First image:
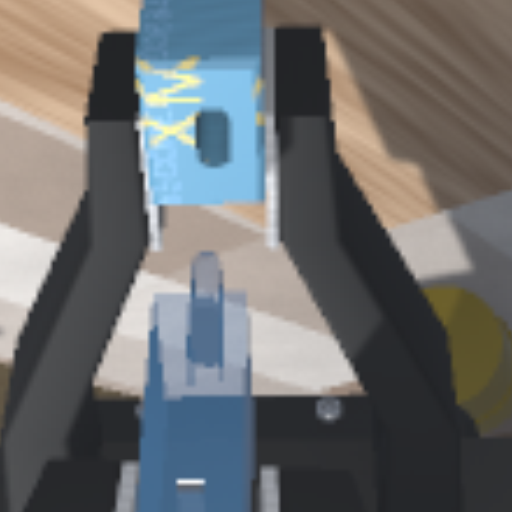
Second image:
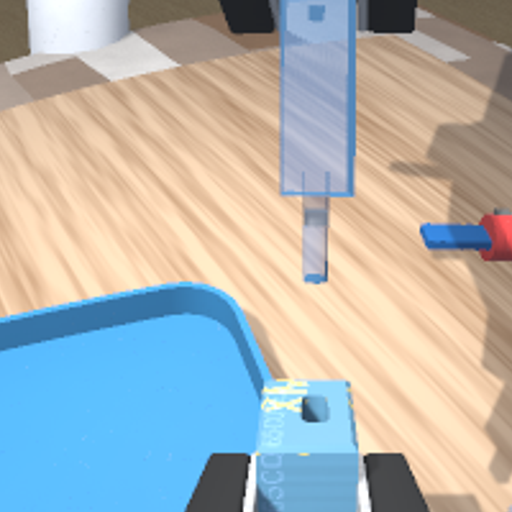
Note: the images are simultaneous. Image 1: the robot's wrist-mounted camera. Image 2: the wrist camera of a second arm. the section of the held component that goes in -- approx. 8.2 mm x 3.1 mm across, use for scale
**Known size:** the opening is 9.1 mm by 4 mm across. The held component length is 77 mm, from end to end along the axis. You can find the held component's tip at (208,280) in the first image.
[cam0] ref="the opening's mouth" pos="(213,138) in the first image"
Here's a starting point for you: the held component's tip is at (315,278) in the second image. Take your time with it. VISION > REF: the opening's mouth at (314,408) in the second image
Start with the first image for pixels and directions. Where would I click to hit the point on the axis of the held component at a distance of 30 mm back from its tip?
(199,491)

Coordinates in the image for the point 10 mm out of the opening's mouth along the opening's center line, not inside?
(210,196)

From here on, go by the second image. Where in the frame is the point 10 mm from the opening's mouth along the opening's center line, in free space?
(315,346)

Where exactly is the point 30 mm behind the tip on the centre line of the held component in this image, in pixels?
(316,55)

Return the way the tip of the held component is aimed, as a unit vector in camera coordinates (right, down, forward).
[-0.01, 0.93, 0.37]

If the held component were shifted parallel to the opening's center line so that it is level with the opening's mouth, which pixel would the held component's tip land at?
(314,415)

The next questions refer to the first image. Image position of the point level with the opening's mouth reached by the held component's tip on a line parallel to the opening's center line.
(213,152)

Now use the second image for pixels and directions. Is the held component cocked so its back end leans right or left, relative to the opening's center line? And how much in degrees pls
Right, 0.2°

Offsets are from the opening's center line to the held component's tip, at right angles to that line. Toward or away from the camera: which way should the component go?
Away from the camera

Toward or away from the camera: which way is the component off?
Toward the camera

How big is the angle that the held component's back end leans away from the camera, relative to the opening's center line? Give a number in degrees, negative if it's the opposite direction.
7.5

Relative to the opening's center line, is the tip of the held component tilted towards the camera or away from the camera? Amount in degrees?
Towards, 7.5°
